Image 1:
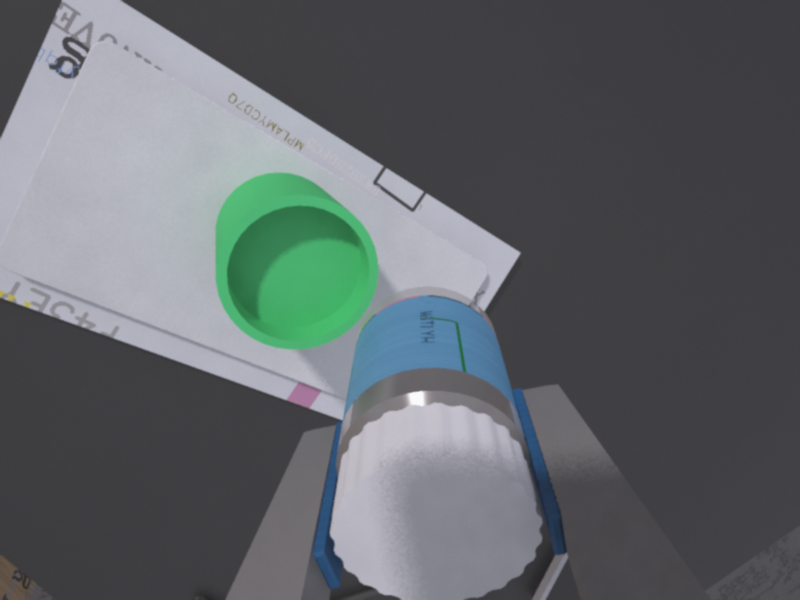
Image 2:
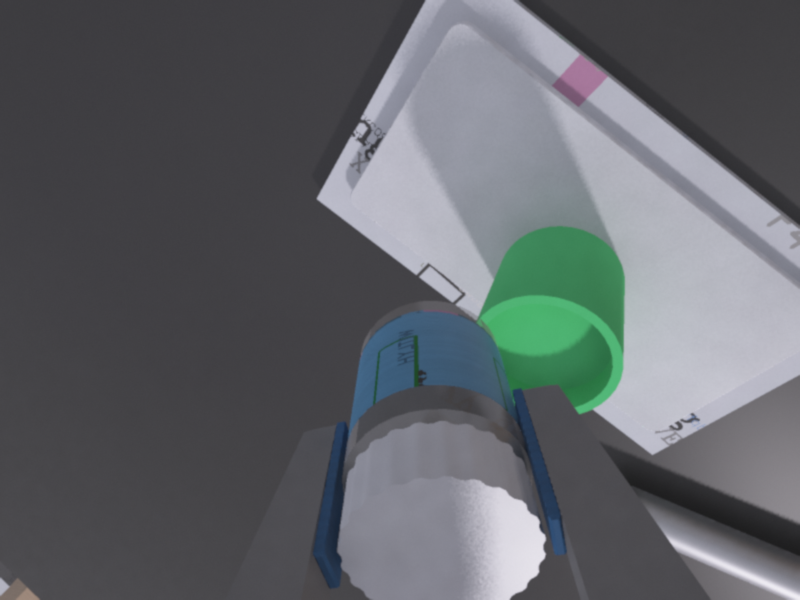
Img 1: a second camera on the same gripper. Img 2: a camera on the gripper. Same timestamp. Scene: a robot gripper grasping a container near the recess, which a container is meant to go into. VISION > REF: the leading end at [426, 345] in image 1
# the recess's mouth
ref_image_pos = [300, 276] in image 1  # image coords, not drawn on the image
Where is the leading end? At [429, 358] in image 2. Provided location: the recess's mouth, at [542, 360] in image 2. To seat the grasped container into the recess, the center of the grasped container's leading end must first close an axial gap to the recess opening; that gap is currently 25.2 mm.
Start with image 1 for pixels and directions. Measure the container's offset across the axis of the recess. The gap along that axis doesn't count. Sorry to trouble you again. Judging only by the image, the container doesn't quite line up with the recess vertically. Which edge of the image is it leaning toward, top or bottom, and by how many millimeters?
Bottom, 12.8 mm
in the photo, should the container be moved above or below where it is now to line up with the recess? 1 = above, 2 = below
1
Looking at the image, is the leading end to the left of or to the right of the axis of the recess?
right
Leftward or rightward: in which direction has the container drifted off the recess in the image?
Rightward
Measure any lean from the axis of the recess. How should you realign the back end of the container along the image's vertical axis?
Tilt it up
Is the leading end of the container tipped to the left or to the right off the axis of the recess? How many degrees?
right, 19 deg
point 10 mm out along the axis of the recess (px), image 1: [306, 288]
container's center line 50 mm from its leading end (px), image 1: [434, 508]
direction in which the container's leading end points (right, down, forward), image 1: [0.02, -0.45, 0.89]
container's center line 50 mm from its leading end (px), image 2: [439, 524]
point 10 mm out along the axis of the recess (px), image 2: [537, 382]
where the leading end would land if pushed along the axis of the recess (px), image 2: [455, 305]
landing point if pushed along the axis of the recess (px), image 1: [395, 309]
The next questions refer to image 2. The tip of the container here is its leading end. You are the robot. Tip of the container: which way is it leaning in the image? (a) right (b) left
b
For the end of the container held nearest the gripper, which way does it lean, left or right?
right
